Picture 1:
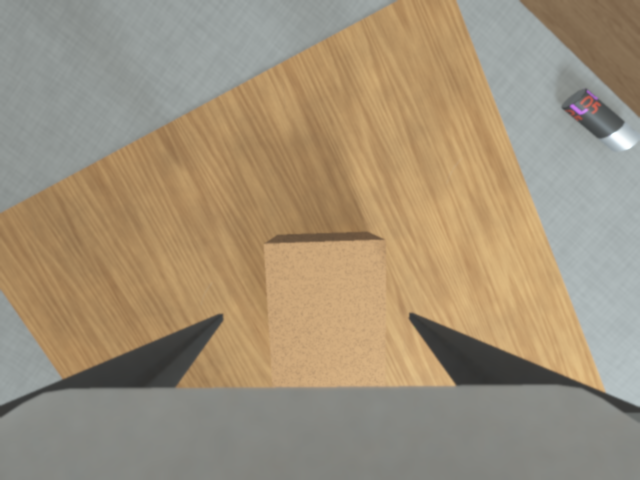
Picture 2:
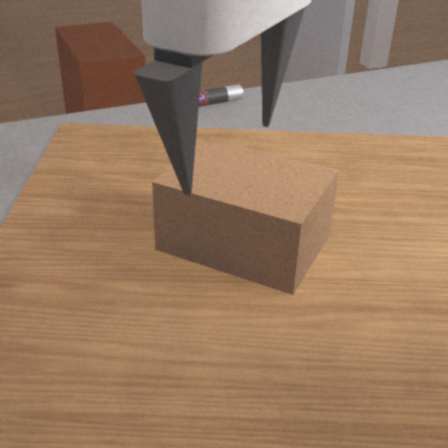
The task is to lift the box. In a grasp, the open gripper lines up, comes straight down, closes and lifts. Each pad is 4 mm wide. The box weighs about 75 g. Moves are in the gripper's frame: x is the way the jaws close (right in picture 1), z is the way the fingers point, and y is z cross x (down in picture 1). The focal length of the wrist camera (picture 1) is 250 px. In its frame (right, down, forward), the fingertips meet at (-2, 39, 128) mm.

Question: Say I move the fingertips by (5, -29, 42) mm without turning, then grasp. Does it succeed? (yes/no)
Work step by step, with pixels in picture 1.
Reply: Open fingertips: (252, 247) and (395, 247)
Their height above the table: 20 mm
Way in: clear.
The fingers overlap it by 29 mm from their tips.
Width at the pads: 66 mm
Once gripped, the pads press on it head-on.
Weight: about 75 g
Center of mass: (325, 305), 39 mm horizontally from the middle of where it's gripped
The pads can hold that.
Answer: yes

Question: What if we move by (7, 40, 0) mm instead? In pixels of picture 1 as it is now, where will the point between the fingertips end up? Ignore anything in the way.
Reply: (329, 388)

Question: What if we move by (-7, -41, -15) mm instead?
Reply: (300, 240)
